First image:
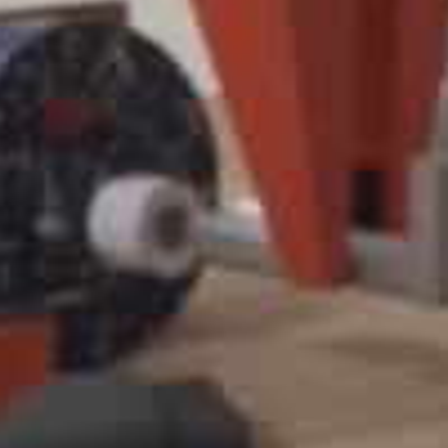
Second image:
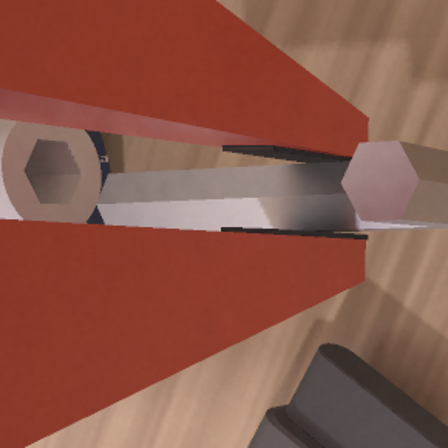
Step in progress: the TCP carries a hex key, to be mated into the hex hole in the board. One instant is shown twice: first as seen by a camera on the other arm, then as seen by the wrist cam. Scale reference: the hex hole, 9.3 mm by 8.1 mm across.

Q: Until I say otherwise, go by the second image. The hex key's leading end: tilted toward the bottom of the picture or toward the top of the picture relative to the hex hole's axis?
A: Down
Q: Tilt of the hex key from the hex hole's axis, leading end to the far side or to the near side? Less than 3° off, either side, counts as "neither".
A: neither
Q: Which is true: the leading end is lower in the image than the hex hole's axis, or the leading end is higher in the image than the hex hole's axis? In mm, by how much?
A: 4.4 mm lower
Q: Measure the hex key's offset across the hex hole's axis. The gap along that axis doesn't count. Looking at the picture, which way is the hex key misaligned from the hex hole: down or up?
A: Down
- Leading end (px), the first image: (199, 237)
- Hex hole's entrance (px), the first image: (172, 228)
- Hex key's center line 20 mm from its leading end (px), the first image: (295, 251)
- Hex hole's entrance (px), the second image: (53, 172)
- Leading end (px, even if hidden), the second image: (119, 206)
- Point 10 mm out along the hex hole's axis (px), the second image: (114, 171)
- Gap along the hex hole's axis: 10.8 mm
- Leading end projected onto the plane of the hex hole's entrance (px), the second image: (54, 206)
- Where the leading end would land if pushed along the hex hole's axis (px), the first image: (153, 231)
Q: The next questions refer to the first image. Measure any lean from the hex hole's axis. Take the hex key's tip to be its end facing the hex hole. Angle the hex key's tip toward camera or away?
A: away
